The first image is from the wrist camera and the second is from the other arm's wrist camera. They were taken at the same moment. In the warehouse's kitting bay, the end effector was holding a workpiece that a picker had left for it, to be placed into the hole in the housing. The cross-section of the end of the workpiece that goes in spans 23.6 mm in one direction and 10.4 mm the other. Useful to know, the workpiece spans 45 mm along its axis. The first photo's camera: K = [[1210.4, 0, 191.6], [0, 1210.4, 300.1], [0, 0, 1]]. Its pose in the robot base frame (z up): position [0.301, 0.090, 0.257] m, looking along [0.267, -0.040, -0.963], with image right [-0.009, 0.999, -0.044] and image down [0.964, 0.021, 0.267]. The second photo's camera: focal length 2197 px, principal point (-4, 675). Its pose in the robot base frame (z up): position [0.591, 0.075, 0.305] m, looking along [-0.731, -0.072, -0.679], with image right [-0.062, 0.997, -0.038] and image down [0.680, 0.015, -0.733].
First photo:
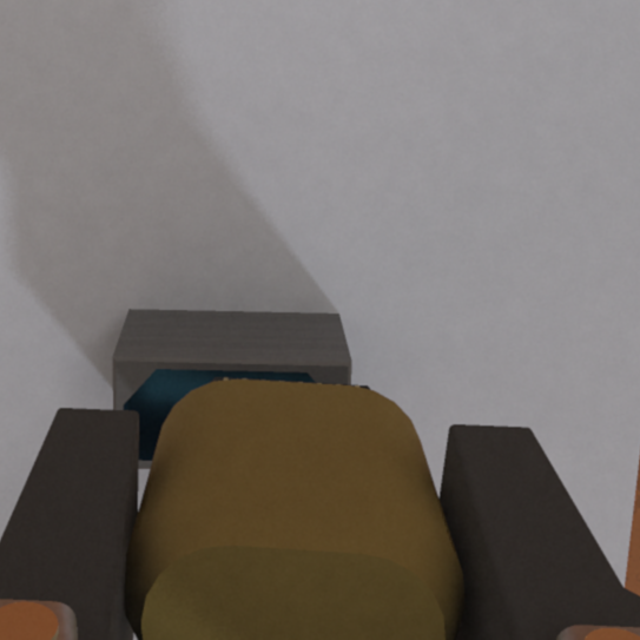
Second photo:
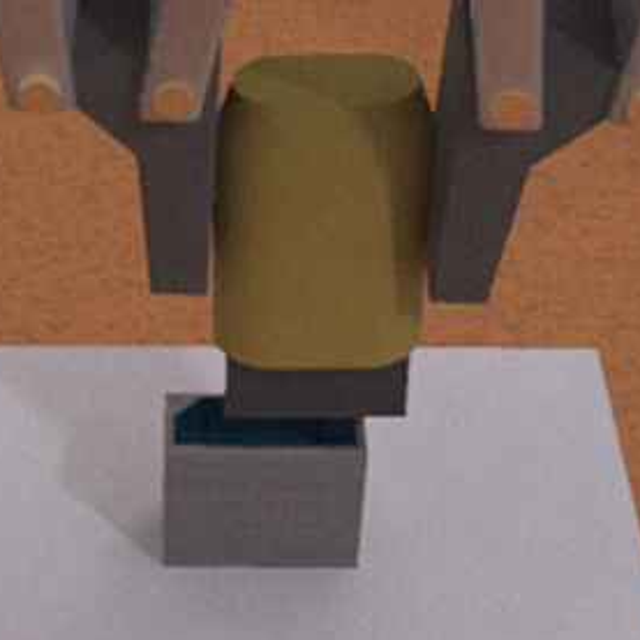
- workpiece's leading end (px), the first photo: (288, 425)
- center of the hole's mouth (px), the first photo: (230, 417)
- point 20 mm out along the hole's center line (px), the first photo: (227, 491)
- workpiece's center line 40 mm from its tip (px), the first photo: (291, 599)
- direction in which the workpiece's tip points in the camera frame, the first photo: [0.07, -0.24, 0.97]
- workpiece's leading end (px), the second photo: (314, 396)
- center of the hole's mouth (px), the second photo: (264, 421)
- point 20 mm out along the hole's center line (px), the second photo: (271, 294)
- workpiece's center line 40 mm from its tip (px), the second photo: (324, 119)
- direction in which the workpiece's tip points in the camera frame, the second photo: [0.06, 0.75, 0.66]
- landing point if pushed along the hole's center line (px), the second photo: (312, 418)
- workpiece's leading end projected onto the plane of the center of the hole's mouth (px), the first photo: (287, 413)
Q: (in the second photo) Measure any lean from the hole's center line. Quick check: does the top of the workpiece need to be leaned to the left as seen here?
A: No.
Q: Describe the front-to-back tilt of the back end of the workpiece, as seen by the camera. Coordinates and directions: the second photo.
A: Leaning away from the camera
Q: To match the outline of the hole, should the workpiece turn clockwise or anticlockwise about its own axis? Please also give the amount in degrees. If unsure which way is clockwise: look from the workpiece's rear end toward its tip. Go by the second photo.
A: anticlockwise, 1°
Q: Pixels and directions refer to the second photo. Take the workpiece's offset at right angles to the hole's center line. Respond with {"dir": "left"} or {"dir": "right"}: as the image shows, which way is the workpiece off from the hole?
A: {"dir": "right"}
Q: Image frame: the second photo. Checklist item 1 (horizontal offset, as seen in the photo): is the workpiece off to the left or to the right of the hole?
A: Right
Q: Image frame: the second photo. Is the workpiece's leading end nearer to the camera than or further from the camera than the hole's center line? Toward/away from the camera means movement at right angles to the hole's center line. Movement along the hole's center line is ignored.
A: further
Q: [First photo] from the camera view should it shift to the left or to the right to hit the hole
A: to the left
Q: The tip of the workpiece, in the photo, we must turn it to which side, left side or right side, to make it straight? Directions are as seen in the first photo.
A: left
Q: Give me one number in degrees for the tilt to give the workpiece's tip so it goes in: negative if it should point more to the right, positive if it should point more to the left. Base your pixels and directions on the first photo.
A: +2°
